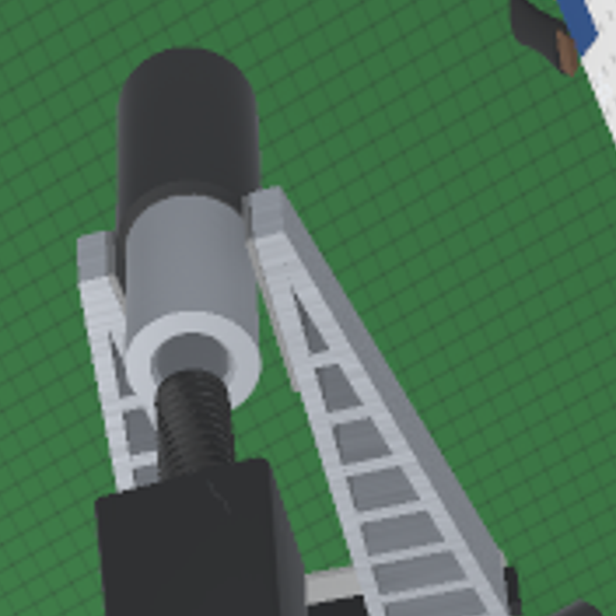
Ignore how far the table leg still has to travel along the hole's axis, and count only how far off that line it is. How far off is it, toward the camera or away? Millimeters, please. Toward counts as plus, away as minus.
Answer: +20.8 mm

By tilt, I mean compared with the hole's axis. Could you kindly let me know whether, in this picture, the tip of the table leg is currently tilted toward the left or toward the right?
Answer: The tip is tilted toward the left.

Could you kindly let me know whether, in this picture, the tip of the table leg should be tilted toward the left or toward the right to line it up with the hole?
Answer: The tip should be tilted toward the right.
